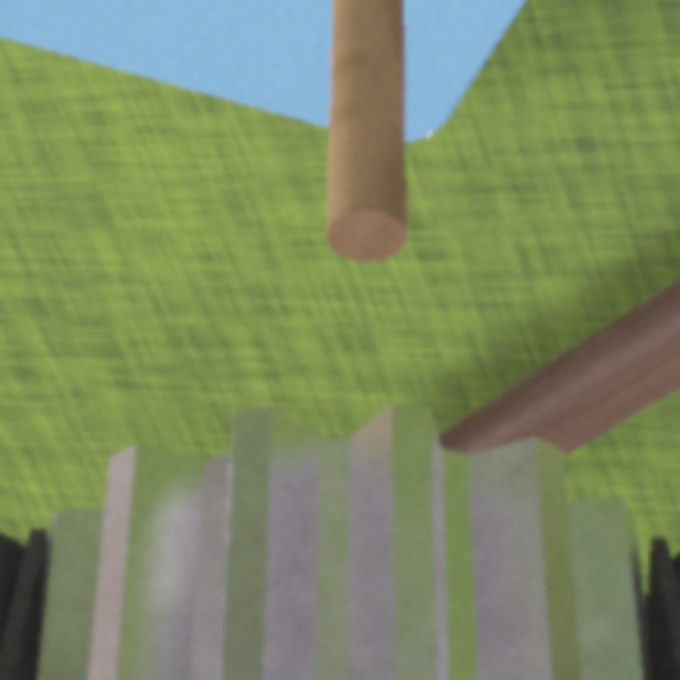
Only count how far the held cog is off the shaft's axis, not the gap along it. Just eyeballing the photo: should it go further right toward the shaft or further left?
It should go further right.
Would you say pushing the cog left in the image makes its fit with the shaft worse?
Yes
